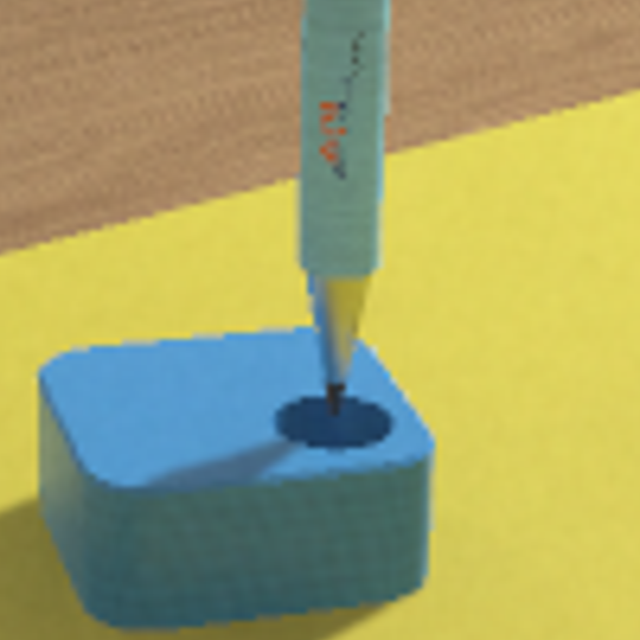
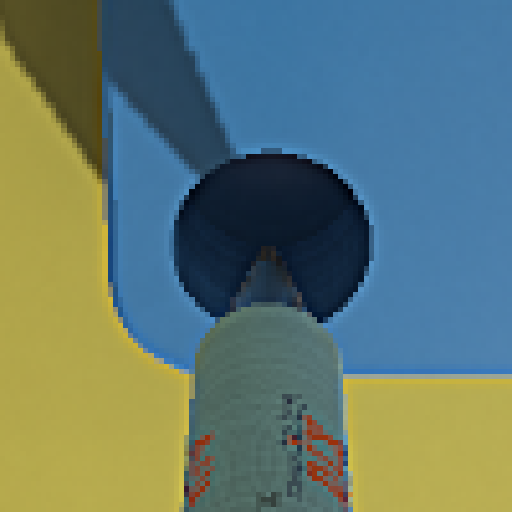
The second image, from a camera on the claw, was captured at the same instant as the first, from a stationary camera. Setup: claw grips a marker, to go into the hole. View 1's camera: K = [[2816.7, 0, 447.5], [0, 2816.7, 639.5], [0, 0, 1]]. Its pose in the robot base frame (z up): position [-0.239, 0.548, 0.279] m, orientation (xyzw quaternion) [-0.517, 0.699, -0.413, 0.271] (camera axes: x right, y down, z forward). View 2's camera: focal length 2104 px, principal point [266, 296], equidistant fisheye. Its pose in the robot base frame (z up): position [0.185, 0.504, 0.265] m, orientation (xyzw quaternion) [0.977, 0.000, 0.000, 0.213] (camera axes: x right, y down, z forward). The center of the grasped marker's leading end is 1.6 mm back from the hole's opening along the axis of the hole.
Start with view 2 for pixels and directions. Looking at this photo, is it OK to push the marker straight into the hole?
Yes. It's lined up and straight, so slide it straight in.
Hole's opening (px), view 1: [333, 422]
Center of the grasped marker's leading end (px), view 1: [334, 415]
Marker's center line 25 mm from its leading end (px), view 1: [338, 283]
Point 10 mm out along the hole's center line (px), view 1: [335, 370]
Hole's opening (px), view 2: [271, 245]
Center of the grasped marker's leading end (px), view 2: [268, 250]
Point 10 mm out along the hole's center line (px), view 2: [271, 283]
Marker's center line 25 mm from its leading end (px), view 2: [267, 353]
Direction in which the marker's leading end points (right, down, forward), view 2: [0.00, -0.41, 0.91]
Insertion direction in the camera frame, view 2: [0.00, -0.42, 0.91]
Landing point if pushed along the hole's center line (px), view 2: [268, 245]
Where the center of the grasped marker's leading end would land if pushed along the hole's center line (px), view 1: [334, 423]
